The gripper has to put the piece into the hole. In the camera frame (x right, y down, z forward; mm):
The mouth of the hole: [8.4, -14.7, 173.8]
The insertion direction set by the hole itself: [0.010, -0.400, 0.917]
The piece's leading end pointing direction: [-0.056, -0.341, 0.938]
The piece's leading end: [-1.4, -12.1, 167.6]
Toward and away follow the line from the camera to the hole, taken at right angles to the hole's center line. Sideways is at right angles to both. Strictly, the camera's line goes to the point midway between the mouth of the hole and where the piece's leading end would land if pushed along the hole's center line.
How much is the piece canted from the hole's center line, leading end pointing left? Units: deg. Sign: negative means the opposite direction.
4
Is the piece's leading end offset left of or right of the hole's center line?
Left
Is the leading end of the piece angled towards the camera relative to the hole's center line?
No
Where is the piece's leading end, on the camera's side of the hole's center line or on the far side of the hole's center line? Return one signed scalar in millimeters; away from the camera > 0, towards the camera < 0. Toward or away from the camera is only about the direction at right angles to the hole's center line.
-0.4
